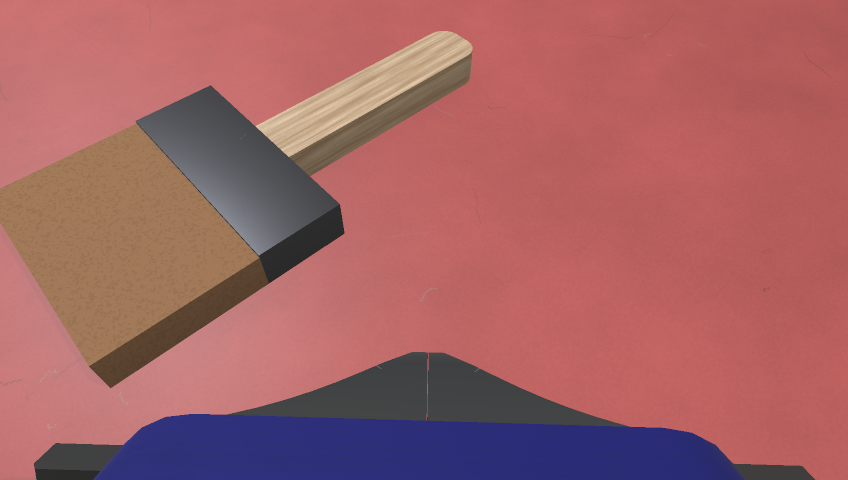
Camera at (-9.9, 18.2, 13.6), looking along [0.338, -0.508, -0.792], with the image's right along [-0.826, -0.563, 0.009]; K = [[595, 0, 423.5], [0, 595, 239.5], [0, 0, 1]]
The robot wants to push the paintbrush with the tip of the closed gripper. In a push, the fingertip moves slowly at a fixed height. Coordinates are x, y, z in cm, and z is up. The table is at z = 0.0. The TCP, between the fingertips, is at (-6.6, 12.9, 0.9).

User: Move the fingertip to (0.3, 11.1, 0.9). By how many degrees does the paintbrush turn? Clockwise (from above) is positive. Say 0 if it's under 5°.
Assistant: 0
